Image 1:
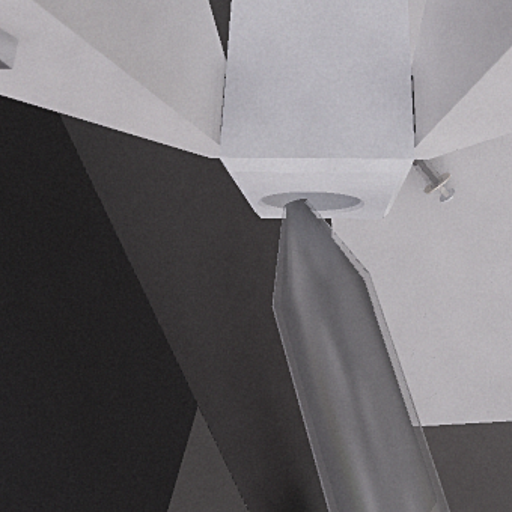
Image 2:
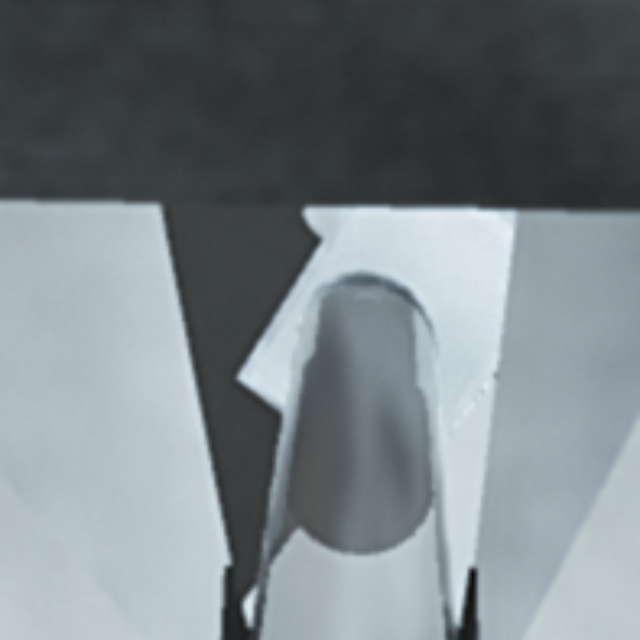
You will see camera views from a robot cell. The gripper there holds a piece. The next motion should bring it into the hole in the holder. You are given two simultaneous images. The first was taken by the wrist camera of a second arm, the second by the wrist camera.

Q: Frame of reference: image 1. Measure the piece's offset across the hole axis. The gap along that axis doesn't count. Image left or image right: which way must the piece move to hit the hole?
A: Image right

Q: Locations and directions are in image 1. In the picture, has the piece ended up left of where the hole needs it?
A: Yes

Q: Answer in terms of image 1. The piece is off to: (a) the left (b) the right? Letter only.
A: a

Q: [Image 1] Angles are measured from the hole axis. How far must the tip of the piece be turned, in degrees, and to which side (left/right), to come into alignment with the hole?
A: 18.3 degrees, right

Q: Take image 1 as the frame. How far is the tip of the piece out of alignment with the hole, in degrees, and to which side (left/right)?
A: 18.3 degrees, left

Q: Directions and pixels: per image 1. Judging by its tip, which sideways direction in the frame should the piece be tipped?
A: Right

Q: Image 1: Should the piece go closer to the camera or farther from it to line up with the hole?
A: Farther
